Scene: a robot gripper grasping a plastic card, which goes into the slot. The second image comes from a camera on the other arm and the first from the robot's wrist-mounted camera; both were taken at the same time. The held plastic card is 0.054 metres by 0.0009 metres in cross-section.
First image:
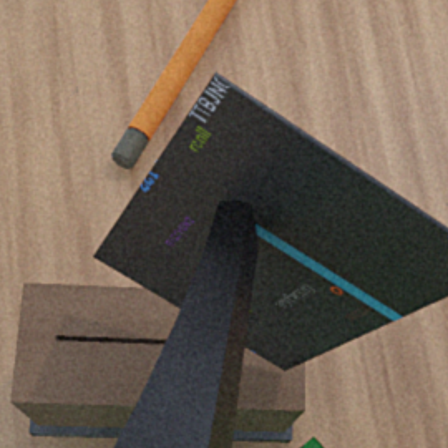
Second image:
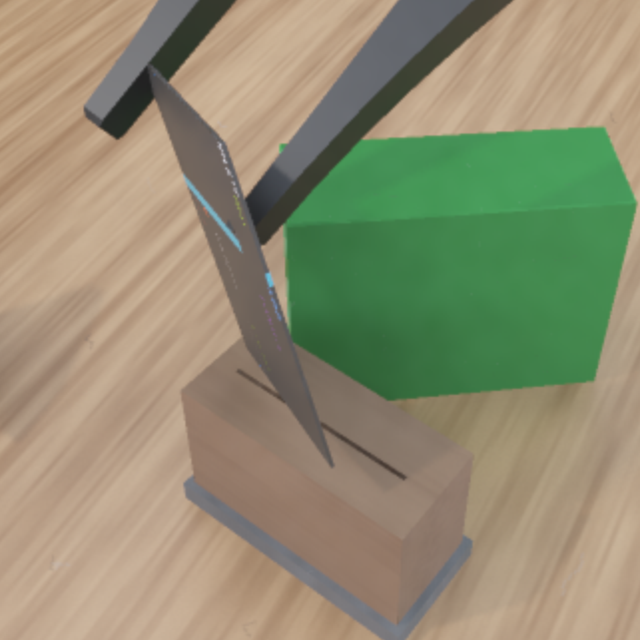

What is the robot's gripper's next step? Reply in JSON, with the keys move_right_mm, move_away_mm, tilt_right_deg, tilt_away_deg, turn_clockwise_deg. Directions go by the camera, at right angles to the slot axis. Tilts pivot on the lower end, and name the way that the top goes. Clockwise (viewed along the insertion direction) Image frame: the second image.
{"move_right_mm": 7.4, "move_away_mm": 0.1, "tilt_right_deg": 13, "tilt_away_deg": -11, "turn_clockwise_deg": -25}

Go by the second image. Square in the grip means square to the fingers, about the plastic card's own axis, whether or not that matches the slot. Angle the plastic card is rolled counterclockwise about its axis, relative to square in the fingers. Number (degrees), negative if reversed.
-24.4
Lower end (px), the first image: (192, 314)
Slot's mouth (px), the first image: (168, 342)
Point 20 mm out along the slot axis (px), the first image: (167, 321)
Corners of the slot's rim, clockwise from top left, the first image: (60, 335), (274, 343), (274, 348), (59, 340)
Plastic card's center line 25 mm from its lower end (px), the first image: (227, 285)
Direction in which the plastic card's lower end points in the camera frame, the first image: [-0.40, 0.28, 0.87]
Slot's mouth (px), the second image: (318, 422)
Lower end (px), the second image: (287, 403)
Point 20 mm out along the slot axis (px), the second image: (317, 371)
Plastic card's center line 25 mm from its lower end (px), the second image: (260, 325)
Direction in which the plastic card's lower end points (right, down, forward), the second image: [0.18, 0.82, 0.54]
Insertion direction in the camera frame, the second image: [-0.06, 0.74, 0.67]
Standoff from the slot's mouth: 8.6 mm
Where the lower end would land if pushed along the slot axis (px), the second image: (288, 424)
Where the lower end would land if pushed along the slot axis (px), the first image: (191, 323)

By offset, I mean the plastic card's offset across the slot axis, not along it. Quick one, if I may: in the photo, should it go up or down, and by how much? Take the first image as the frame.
Down, 4.9 mm

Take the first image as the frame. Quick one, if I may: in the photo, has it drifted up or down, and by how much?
Up, 4.9 mm
